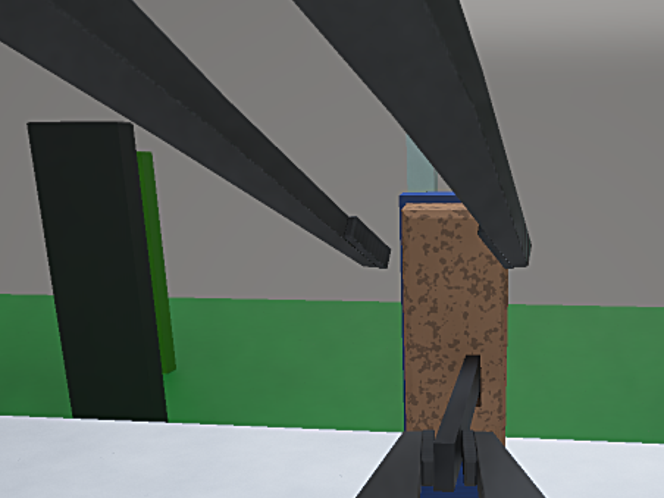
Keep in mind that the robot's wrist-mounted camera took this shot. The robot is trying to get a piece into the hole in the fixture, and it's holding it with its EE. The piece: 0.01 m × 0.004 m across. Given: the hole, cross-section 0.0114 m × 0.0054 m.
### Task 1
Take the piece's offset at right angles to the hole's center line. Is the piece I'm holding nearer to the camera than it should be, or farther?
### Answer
It's nearer than it should be.

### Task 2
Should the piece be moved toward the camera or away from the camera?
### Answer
away from the camera

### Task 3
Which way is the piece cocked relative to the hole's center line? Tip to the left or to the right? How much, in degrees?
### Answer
7.1° right

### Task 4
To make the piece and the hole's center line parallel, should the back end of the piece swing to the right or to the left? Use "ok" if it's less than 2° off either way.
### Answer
right
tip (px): (472, 372)
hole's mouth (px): (471, 387)
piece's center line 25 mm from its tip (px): (464, 399)
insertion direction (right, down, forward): [-0.02, -0.30, 0.95]
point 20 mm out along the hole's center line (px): (474, 408)
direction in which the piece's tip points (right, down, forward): [0.11, -0.31, 0.94]
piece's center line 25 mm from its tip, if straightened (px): (477, 398)
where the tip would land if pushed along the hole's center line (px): (472, 371)
